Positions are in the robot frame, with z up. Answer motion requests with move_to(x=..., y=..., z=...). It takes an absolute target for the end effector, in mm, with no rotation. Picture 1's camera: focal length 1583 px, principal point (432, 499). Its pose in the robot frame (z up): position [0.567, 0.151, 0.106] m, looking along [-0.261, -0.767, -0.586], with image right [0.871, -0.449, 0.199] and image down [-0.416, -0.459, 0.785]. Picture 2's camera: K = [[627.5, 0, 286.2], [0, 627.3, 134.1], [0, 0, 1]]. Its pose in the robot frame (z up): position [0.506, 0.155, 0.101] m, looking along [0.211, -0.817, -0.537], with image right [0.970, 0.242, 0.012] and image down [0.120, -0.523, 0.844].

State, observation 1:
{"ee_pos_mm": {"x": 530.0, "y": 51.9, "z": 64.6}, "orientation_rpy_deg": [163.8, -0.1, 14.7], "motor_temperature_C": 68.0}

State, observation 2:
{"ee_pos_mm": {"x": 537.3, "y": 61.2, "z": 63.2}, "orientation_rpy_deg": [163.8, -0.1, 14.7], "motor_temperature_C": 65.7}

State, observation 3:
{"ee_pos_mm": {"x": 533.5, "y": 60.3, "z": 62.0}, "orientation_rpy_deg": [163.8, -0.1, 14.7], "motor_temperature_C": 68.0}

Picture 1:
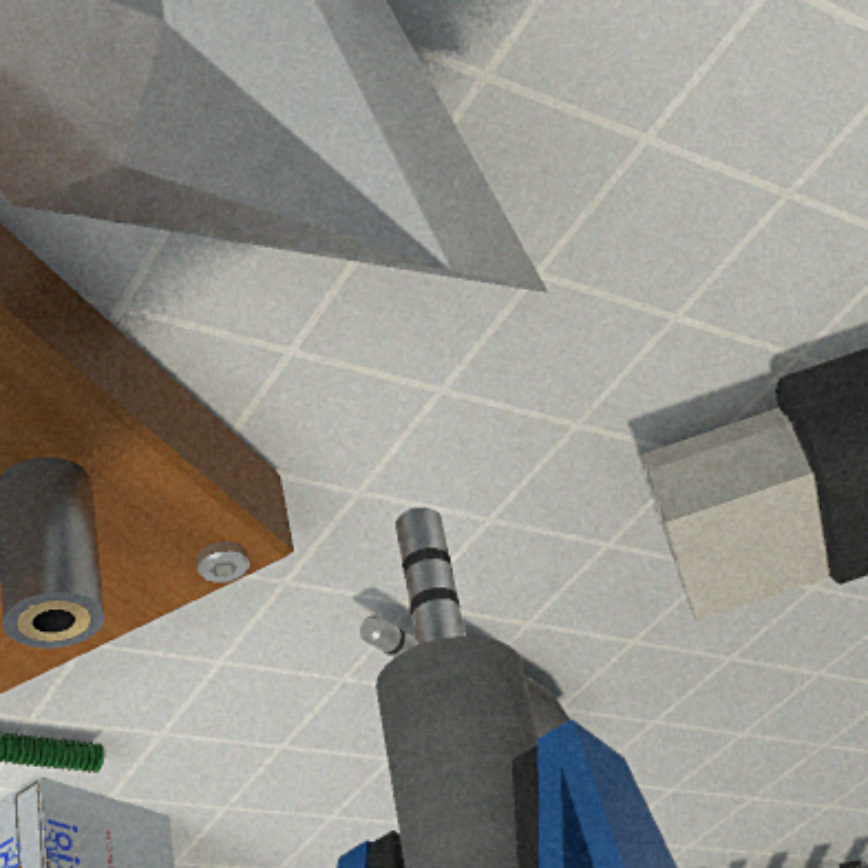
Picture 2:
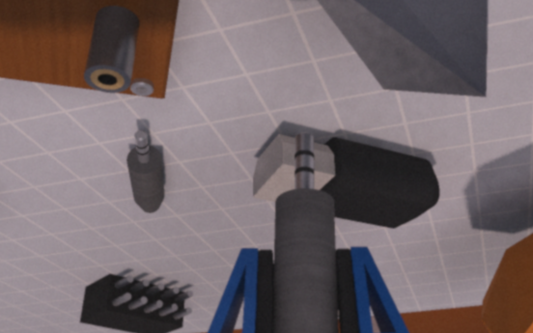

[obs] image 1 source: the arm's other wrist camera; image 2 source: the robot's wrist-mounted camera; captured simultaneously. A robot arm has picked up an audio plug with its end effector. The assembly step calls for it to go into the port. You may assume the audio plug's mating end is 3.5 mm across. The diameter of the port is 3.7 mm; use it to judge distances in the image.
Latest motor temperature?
68.0 C

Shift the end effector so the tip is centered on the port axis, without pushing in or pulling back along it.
move_to(x=496.4, y=54.6, z=62.0)
